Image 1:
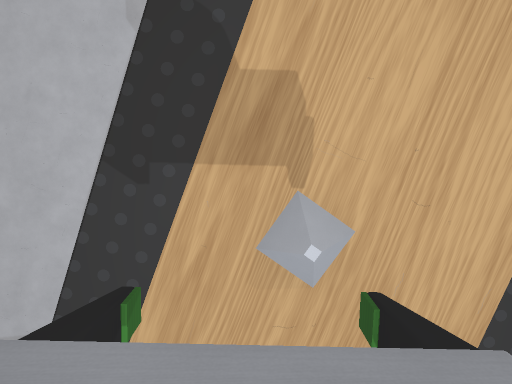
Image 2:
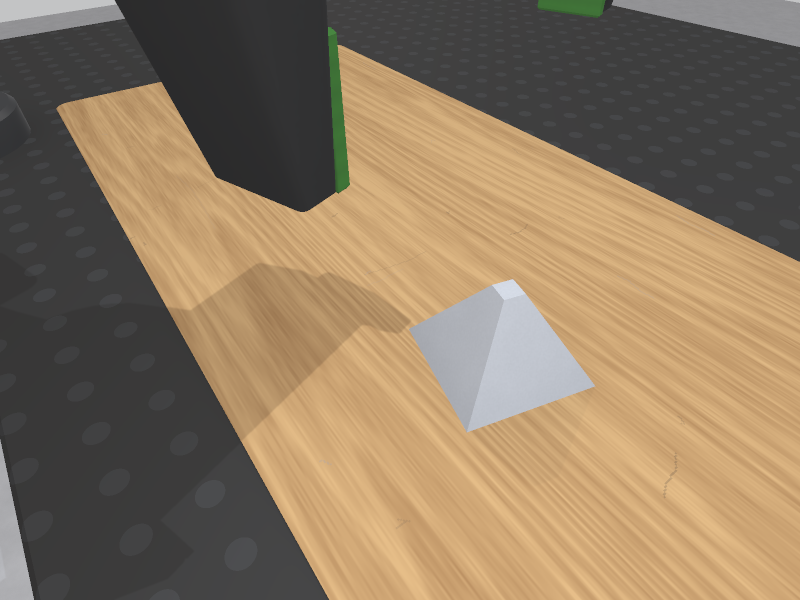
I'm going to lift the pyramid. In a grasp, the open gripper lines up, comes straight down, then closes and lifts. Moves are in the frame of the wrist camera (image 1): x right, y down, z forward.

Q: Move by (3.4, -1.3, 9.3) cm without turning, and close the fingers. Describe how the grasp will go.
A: It slips out of the fingers as they lift.

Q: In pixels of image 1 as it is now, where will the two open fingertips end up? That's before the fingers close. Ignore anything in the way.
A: (239, 240) and (372, 243)
